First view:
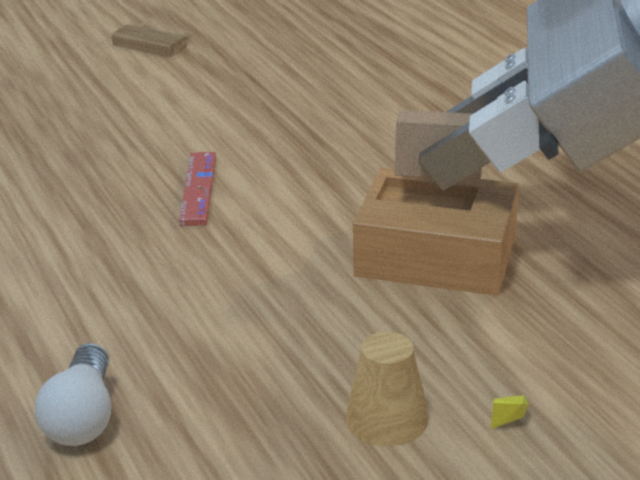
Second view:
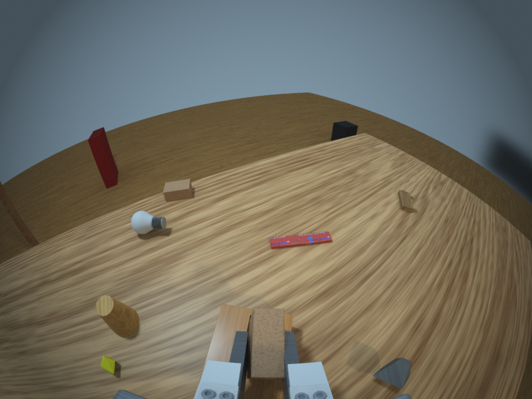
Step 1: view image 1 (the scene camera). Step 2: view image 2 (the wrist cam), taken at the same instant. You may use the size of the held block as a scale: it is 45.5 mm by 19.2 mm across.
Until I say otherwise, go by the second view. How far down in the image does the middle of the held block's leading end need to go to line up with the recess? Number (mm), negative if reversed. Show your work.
Lower end at [261, 349], recess at [259, 346]
Gap along the axis ≈ 12.5 mm
Pushed straight in, it lands at [261, 352]
Its miss has a component of 6.4 px down in the image
Scale that way ≈ 1.18 px/mm
Offset = 6.4 / 1.18 = 5.4 mm
Final answer: -5.4
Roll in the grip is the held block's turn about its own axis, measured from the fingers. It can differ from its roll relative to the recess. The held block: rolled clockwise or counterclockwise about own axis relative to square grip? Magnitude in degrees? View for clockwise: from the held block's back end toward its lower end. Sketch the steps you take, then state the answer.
Across its lower end, its midline runs from [249, 349] to [274, 350]
Square in the fingers, that would run from [249, 349] to [274, 350]
So it's rolled about 0°
Final answer: 0°
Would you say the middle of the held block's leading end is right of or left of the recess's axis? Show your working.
Lower end at [261, 349], recess at [259, 346]
Gap along the axis ≈ 12.5 mm
Pushed straight in, it lands at [261, 352]
Its miss has a component of 2.2 px right
Scale that way ≈ 1.31 px/mm
Offset = 2.2 / 1.31 = 1.7 mm
Final answer: right
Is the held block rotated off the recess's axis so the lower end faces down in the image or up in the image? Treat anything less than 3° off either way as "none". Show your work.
Lower end at [261, 349]
30 mm back along its center line: [268, 341]
If it were straight, that would be at [261, 341]
The difference has a component of 0.8 px down in the image
At about 1.55 px/mm, that's 0.8 / 1.55 = 0.5 mm
Its back end leans asin(0.5 / 30) = 1° that way, so its lower end points up in the image
Final answer: none
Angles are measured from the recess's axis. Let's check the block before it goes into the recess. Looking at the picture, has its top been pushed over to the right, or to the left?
Right
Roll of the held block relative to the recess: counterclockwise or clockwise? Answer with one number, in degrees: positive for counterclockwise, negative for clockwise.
+8
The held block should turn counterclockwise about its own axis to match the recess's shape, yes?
no
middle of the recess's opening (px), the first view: [427, 193]
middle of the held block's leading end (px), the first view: [438, 172]
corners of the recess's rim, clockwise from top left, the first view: [386, 177], [478, 187], [470, 210], [375, 199]
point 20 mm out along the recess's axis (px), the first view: [428, 160]
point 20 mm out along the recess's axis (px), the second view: [259, 340]
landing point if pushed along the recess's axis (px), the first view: [437, 192]
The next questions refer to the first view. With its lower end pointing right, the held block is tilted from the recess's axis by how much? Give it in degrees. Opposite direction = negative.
-1
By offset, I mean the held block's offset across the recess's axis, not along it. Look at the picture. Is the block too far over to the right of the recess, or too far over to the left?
right
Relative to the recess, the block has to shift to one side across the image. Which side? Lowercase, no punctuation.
left
